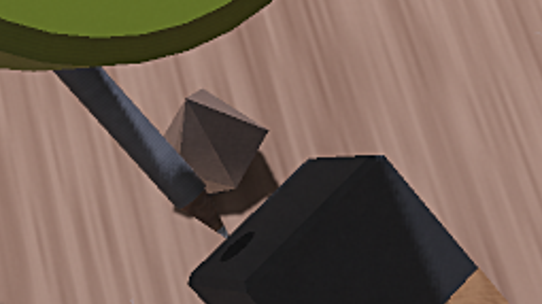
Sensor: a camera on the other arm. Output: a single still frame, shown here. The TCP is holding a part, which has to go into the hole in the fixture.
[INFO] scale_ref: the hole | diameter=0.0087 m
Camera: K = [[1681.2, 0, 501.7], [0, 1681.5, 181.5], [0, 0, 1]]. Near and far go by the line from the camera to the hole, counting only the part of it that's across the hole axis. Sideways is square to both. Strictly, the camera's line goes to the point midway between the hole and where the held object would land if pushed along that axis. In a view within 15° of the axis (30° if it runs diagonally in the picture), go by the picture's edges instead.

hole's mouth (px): x=237, y=246
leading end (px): x=228, y=238
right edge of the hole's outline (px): x=254, y=231
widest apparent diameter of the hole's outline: 45 px
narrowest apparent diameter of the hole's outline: 11 px
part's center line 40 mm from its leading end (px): x=89, y=83
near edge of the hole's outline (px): x=241, y=250
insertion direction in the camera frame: [0.60, 0.74, 0.32]
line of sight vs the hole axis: 76 degrees
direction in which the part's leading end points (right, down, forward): [0.60, 0.74, 0.32]
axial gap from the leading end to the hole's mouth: 2.3 mm
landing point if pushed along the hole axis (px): x=236, y=246
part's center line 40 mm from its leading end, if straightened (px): x=90, y=83

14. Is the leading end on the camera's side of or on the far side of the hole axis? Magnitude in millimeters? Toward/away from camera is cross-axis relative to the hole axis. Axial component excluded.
far side, 0.6 mm

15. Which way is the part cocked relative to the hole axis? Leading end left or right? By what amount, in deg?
0 degrees
